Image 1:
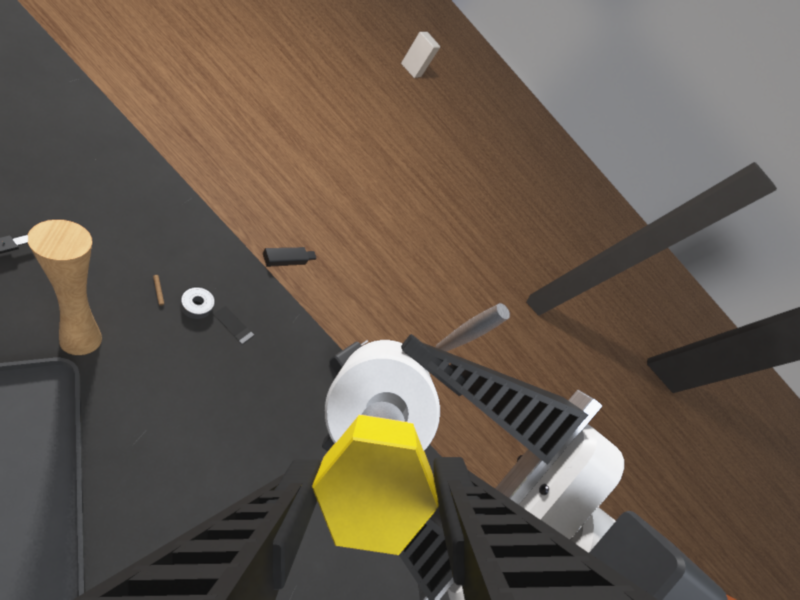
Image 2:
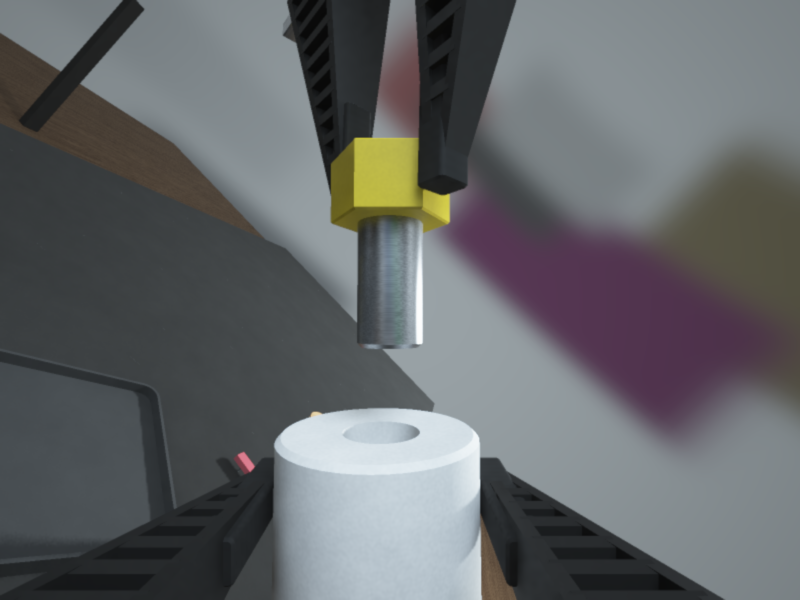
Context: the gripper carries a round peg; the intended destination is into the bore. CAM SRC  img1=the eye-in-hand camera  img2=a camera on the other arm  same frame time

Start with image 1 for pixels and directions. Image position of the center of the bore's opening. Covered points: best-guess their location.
(386, 414)

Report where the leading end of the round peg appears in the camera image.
(382, 423)

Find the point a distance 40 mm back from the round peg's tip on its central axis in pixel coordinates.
(377, 479)

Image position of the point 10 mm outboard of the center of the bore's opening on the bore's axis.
(385, 422)

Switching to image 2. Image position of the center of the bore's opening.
(381, 431)

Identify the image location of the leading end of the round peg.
(389, 346)

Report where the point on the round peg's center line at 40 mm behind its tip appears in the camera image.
(390, 193)

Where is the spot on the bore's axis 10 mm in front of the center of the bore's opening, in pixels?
(381, 390)

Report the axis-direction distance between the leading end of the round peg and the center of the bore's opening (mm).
20.4 mm

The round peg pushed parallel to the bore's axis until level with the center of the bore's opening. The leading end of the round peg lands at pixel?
(389, 428)

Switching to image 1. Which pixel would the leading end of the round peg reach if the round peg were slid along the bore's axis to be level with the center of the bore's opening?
(383, 405)

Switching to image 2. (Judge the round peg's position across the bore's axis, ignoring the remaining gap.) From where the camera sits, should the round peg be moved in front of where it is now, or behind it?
in front

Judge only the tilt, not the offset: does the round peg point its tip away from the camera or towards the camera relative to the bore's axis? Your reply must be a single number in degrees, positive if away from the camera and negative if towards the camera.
0.3

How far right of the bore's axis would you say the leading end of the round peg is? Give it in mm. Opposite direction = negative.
2.1

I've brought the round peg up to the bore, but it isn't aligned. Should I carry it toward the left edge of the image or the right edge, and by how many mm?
The left edge, 2.1 mm
